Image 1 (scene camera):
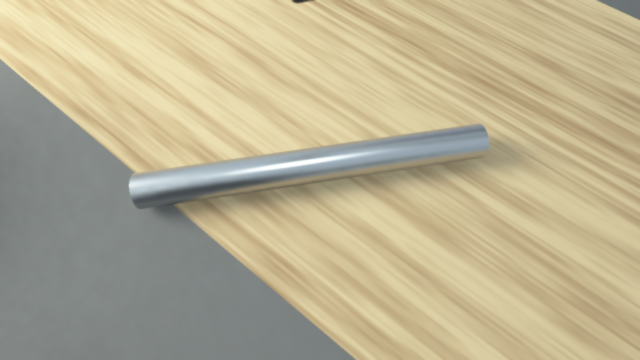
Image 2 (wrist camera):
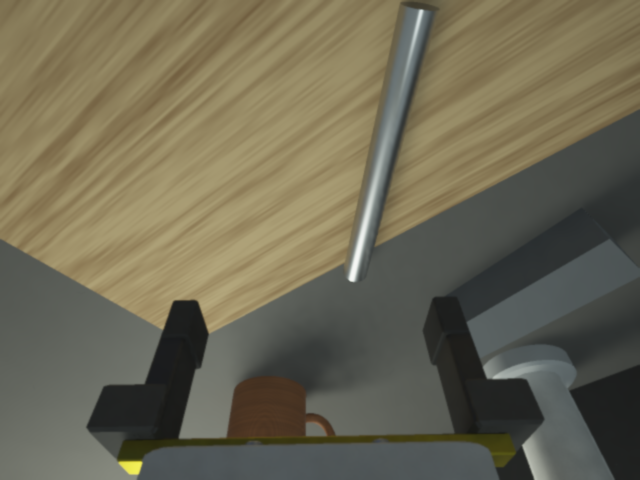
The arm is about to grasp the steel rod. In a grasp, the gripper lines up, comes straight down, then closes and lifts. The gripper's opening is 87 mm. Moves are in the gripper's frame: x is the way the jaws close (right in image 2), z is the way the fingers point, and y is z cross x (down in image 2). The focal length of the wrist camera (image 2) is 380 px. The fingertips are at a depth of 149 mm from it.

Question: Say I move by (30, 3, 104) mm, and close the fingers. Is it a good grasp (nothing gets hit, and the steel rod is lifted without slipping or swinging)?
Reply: No.

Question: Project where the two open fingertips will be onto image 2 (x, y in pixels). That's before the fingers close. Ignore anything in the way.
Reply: (291, 177) and (435, 175)

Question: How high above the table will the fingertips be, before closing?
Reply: 16 mm
